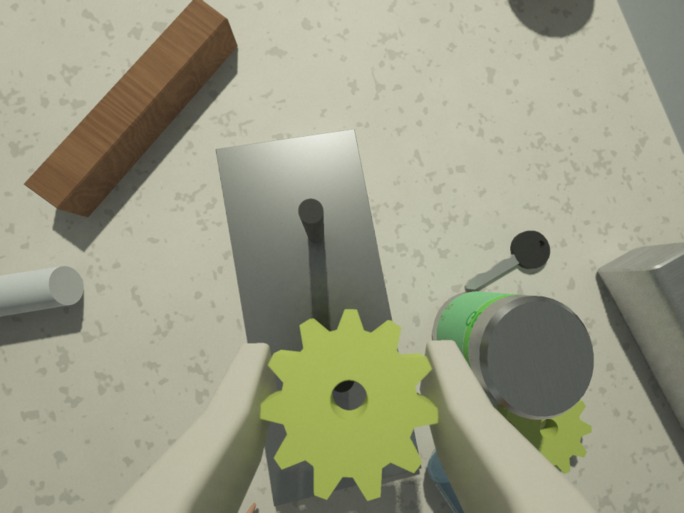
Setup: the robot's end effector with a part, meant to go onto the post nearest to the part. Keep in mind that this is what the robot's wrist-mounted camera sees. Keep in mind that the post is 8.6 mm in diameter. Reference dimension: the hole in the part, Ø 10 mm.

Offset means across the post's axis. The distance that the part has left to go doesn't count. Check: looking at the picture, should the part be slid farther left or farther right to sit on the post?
Farther left

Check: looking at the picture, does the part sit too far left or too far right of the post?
Too far right

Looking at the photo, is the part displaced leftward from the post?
No

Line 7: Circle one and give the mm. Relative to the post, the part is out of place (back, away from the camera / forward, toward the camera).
Back, away from the camera, 1 mm

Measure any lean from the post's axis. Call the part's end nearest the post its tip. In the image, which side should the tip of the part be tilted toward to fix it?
Left

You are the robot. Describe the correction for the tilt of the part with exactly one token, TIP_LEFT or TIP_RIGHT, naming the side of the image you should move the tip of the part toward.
TIP_LEFT

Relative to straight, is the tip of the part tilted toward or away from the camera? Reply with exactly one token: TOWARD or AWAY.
AWAY

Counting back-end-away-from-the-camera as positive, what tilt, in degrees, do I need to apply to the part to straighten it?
7.8 degrees
